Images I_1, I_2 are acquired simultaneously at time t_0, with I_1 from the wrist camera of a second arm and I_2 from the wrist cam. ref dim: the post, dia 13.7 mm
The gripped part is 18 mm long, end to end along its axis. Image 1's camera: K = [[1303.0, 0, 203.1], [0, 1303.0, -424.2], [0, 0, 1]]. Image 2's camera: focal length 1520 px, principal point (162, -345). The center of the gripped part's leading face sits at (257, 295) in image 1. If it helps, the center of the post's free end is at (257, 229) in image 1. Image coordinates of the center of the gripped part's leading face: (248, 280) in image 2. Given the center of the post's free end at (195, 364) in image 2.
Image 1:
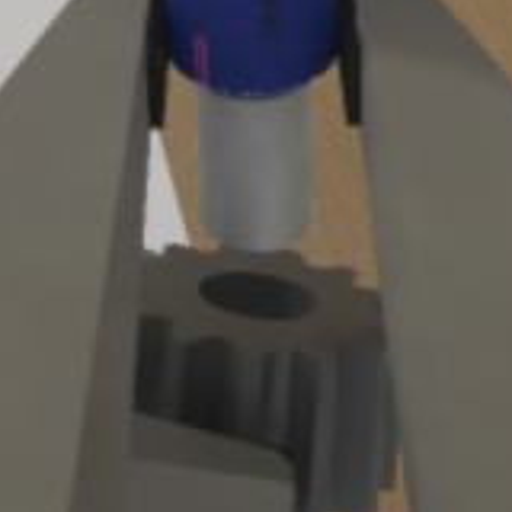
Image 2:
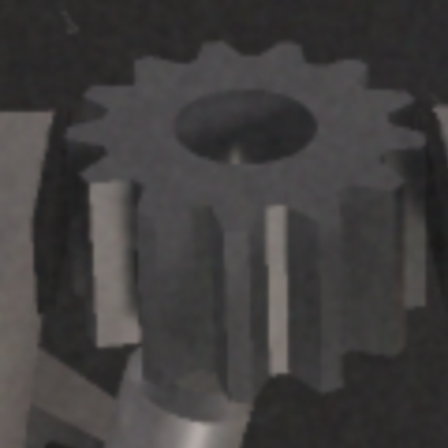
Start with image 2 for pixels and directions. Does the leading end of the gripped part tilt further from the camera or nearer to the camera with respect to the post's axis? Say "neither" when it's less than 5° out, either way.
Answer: Further
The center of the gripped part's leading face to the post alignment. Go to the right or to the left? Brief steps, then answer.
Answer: Leading end at (248, 280), post at (195, 364)
Gap along the axis ≈ 10.7 mm
Pushed straight on, it lands at (221, 372)
Its miss has a component of 27.4 px to the right
Scale that way ≈ 9.63 px/mm
Offset = 27.4 / 9.63 = 2.8 mm
Answer: Left
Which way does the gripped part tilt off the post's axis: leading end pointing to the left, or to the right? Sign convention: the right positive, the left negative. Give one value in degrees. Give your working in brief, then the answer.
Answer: Leading end at (248, 280)
10 mm back along its center line: (246, 194)
If it were straight, that would be at (275, 192)
The difference has a component of 26.5 px to the left
At about 9.79 px/mm, that's 26.5 / 9.79 = 2.7 mm
Its rear end leans asin(2.7 / 10) = 16° that way, so its leading end points to the right
Answer: 16
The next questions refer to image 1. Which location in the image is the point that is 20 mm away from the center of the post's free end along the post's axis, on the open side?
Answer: (261, 381)
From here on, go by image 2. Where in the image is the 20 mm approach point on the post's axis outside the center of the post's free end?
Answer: (246, 189)
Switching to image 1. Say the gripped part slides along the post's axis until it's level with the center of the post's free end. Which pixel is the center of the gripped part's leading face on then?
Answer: (255, 214)
